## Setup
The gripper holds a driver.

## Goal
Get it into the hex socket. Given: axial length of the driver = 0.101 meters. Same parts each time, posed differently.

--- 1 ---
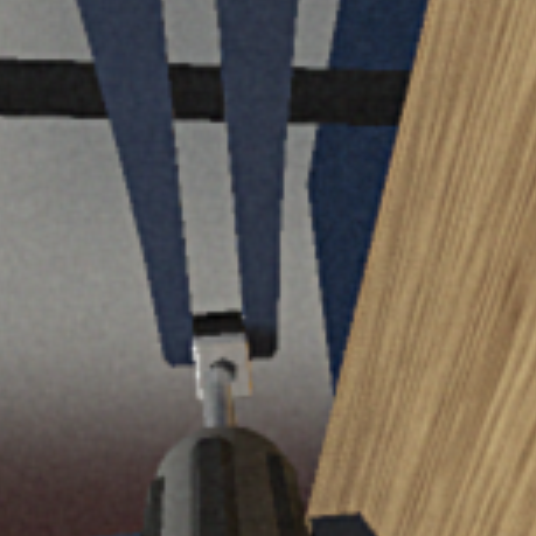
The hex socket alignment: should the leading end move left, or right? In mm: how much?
Right, 1.1 mm
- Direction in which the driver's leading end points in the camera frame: [-0.05, -0.33, 0.94]

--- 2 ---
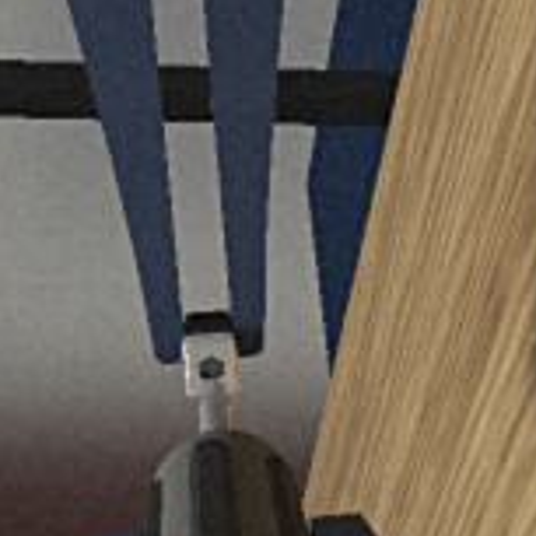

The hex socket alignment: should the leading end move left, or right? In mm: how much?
0.0 mm
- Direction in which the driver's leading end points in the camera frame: [-0.06, -0.31, 0.95]

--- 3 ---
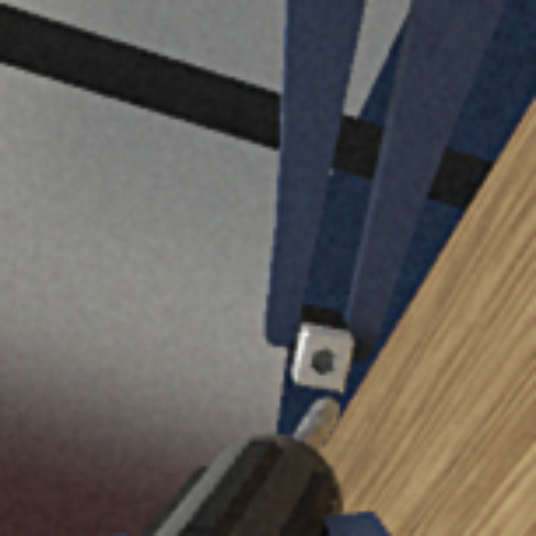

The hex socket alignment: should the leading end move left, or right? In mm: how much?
Right, 0.7 mm
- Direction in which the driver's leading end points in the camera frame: [0.16, -0.27, 0.95]

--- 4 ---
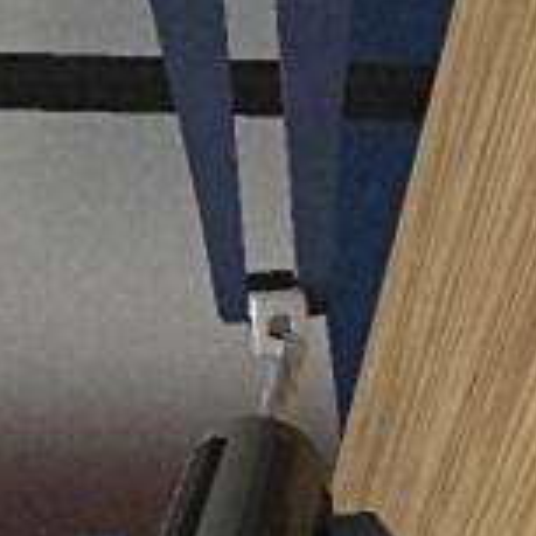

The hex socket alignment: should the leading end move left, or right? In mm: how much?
Left, 1.5 mm
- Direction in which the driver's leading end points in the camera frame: [0.10, -0.40, 0.91]

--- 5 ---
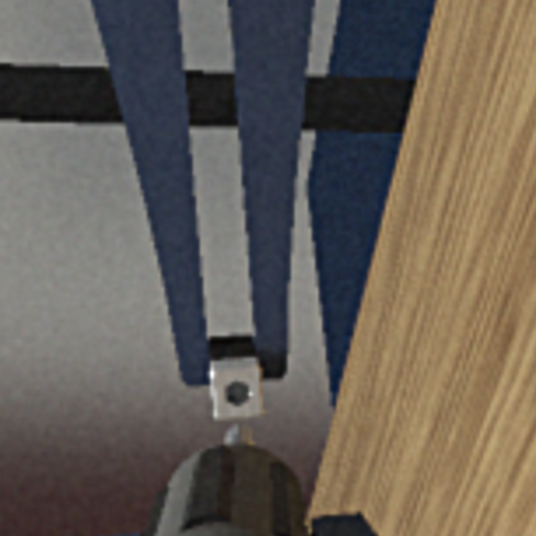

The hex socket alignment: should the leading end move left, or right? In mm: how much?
Right, 0.5 mm
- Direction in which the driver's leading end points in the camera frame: [-0.01, -0.21, 0.98]

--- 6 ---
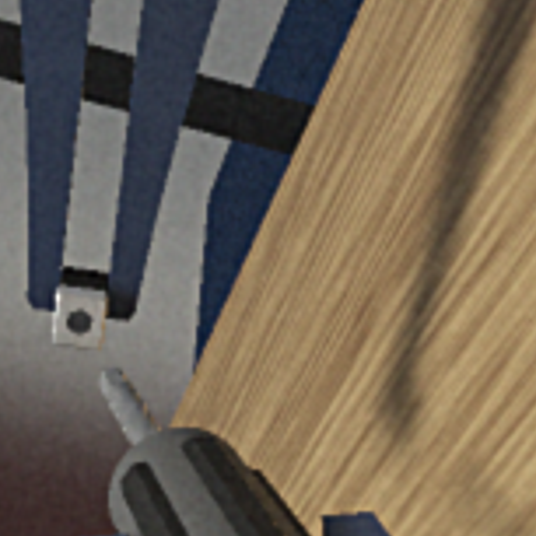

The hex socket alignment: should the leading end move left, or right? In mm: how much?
Left, 5.6 mm
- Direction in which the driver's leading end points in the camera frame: [-0.25, -0.33, 0.91]

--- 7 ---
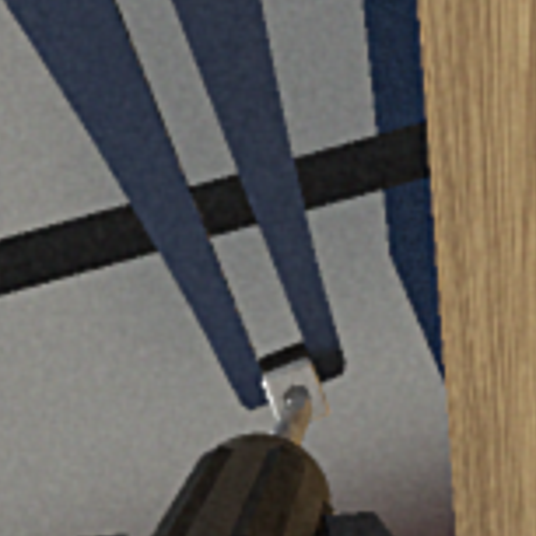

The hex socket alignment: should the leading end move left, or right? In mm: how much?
0.0 mm
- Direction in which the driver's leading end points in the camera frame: [0.11, -0.27, 0.96]

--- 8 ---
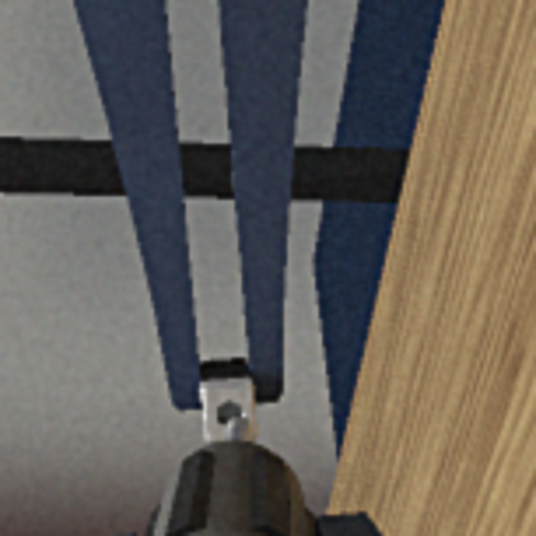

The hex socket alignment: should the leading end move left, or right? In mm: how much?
Left, 1.3 mm
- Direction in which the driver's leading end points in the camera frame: [-0.01, -0.23, 0.97]
